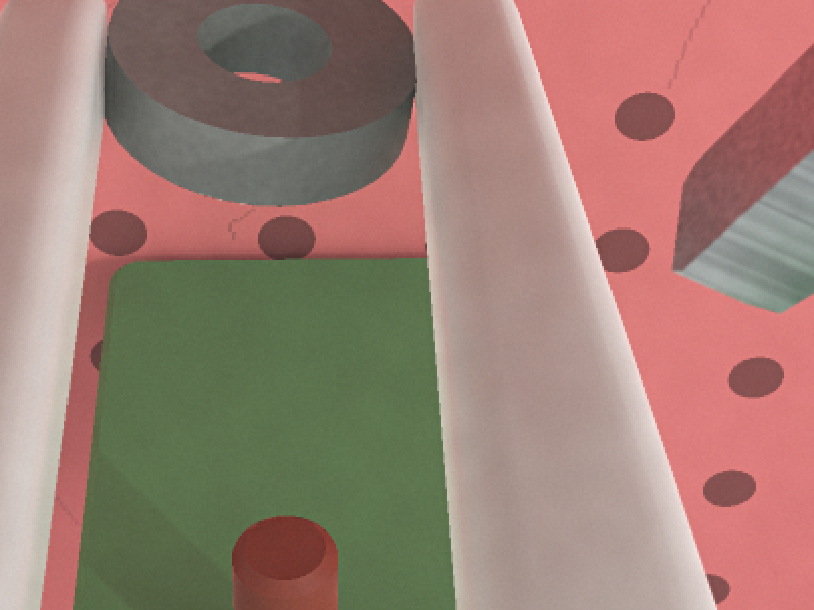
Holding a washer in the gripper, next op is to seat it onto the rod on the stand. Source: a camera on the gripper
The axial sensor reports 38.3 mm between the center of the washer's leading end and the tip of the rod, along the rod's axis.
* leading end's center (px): [255, 112]
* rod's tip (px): [284, 547]
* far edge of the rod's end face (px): [284, 516]
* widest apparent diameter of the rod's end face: 82 px
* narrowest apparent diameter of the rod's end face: 62 px
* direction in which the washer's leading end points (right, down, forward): [-0.14, 0.81, 0.56]

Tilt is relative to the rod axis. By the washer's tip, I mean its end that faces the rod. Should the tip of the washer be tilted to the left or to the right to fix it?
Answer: The tip should be tilted to the right.

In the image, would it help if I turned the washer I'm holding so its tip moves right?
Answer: Yes

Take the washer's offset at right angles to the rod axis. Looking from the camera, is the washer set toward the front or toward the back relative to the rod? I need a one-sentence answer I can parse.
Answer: It is set toward the back.

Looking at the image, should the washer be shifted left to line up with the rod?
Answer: No
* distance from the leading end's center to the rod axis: 2.0 mm
